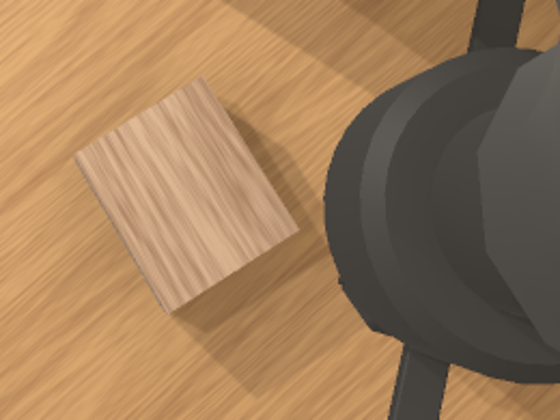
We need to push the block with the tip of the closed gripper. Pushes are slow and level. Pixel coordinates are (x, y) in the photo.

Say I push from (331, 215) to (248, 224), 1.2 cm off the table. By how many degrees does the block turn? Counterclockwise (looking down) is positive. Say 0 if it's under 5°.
-16
